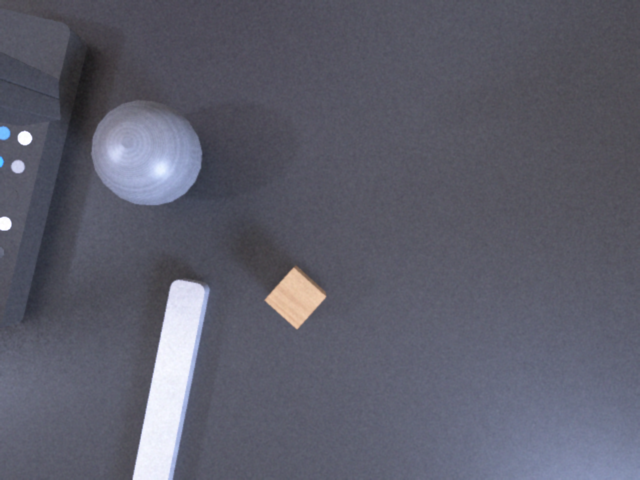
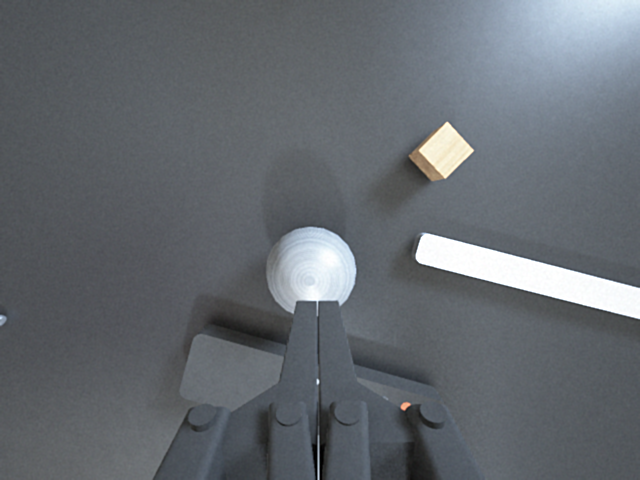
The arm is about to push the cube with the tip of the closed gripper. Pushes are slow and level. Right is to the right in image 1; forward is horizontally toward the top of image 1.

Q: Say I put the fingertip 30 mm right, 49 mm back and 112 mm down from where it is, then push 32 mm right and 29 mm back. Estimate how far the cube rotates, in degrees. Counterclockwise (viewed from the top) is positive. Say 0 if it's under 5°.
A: 41
